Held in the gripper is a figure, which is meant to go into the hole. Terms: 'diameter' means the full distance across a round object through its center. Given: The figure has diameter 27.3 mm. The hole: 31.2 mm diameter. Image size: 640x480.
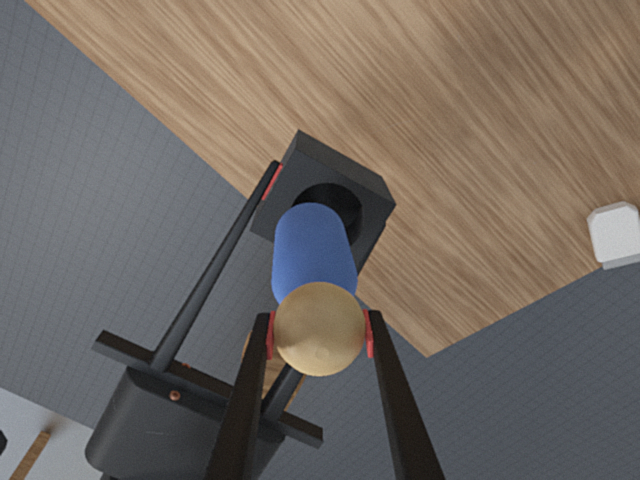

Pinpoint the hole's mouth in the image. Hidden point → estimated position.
(326, 219)
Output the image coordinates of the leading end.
(310, 235)
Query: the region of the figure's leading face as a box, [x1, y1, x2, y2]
[276, 203, 343, 266]
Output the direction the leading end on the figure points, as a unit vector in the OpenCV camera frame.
[-0.05, -0.35, 0.93]
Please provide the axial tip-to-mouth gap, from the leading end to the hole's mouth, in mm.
12.8
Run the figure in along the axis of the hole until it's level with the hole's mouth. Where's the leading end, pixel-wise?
(310, 225)
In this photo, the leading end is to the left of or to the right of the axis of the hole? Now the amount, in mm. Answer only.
6.9 mm left
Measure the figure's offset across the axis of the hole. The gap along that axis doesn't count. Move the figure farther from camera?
No
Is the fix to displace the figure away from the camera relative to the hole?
No
